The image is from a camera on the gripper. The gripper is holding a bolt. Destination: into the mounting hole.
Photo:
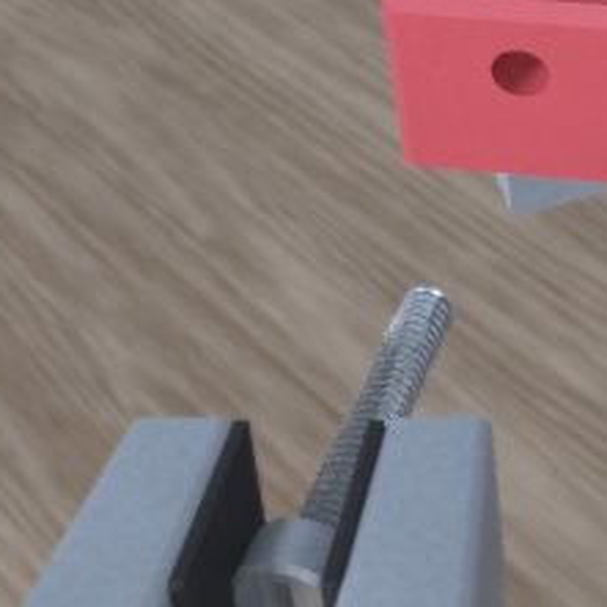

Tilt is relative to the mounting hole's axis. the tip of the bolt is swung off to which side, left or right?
right
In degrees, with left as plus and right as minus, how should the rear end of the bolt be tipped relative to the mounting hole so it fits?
-5°
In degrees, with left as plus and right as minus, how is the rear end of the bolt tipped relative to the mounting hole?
+5°
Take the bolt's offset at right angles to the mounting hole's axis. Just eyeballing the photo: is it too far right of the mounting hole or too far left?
It's too far left.
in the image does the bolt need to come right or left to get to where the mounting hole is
right
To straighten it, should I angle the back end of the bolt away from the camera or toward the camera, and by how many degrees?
Away from the camera, 3 degrees
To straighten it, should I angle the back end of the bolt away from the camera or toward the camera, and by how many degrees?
Away from the camera, 3 degrees
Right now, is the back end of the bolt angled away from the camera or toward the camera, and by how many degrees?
Toward the camera, 3 degrees
